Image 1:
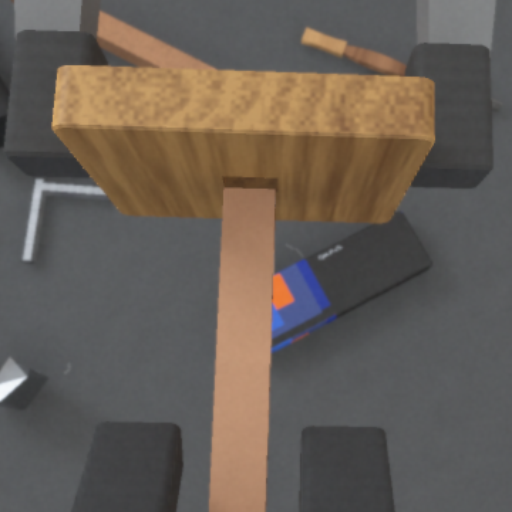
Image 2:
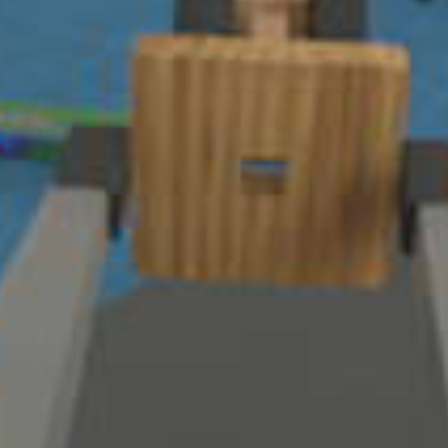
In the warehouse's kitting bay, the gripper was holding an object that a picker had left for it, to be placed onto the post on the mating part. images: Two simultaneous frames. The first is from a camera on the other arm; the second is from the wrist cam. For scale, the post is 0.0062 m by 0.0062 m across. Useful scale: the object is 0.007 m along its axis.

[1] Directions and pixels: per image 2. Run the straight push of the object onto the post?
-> Yes. It's lined up and straight, so push it straight on.
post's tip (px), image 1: (250, 194)
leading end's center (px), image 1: (250, 184)
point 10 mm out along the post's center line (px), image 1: (253, 118)
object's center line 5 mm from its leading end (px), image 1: (252, 146)
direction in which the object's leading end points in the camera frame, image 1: [-0.02, 0.97, -0.23]
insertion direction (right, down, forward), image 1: [-0.02, 0.97, -0.23]
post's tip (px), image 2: (264, 147)
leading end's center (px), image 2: (264, 152)
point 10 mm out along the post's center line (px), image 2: (262, 184)
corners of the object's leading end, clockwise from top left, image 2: (133, 32), (405, 44), (383, 261), (136, 249)
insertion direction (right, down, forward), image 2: [0.04, -0.48, 0.88]
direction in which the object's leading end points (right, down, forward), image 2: [0.05, -0.48, 0.88]
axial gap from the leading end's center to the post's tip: 1 mm
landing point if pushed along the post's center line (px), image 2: (264, 147)
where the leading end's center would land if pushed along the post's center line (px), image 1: (250, 195)
